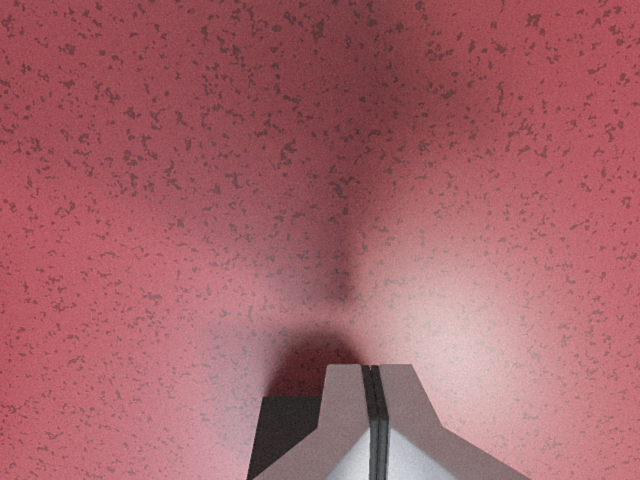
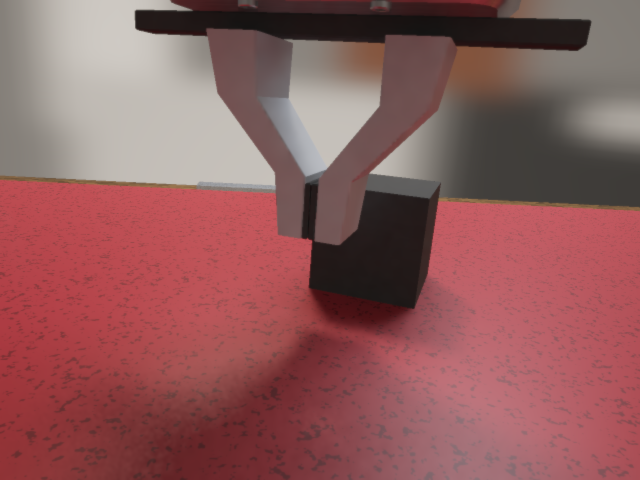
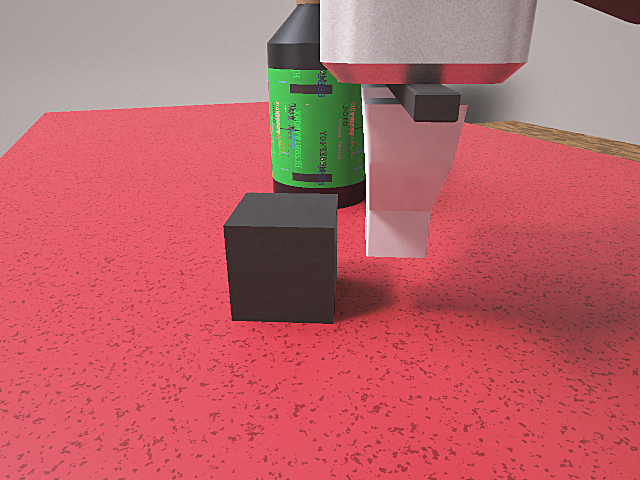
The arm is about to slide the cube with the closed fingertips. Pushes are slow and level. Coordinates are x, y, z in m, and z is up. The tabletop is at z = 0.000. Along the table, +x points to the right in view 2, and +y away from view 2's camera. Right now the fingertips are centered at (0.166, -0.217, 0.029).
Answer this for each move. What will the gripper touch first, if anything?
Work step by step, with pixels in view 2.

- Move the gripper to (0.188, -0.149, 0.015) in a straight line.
Path of the gripper's tip: (319, 231) to (363, 224)
Height above the table: 0.029 m to 0.015 m
After 0.012 m, a finger hits the cube at (340, 186).
Answer: The cube
